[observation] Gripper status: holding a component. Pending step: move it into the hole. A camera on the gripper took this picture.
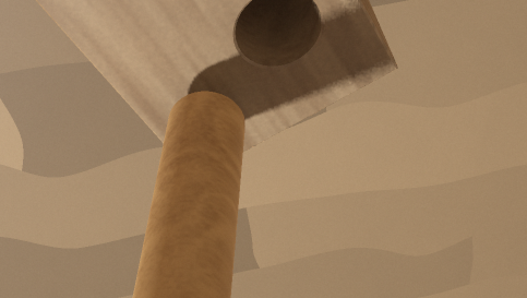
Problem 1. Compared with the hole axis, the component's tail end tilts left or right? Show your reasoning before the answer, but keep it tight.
Tip at [206, 124]
30 mm back along its center line: [189, 243]
If it were straight, that would be at [222, 247]
The difference has a component of 30.8 px left
At about 6.73 px/mm, that's 30.8 / 6.73 = 4.6 mm
Its tail end leans asin(4.6 / 30) = 9° that way, so its tip points right
=> Left

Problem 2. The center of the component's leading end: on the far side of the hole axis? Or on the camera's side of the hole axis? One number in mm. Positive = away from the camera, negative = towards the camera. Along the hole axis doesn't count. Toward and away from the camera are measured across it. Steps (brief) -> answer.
Tip at [206, 124], hole at [278, 30]
Gap along the axis ≈ 7.1 mm
Pushed straight in, it lands at [203, 100]
Its miss has a component of 51.3 px away from the camera
Scale that way ≈ 4.86 px/mm
Offset = 51.3 / 4.86 = 10.6 mm
=> 10.6

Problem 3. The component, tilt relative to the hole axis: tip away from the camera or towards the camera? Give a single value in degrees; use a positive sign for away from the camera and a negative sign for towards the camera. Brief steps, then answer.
Tip at [206, 124]
30 mm back along its center line: [189, 243]
If it were straight, that would be at [222, 247]
The difference has a component of 8.4 px towards the camera
At about 4.7 px/mm, that's 8.4 / 4.7 = 1.8 mm
Its tail end leans asin(1.8 / 30) = 3° that way, so its tip points away from the camera
=> 3

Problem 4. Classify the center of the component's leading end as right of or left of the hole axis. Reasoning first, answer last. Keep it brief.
Tip at [206, 124], hole at [278, 30]
Gap along the axis ≈ 7.1 mm
Pushed straight in, it lands at [203, 100]
Its miss has a component of 86.8 px left
Scale that way ≈ 5.81 px/mm
Offset = 86.8 / 5.81 = 14.9 mm
=> Left
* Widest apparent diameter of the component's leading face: 77 px
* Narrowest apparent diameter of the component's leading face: 63 px
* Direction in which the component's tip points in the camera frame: [0.13, -0.71, 0.69]
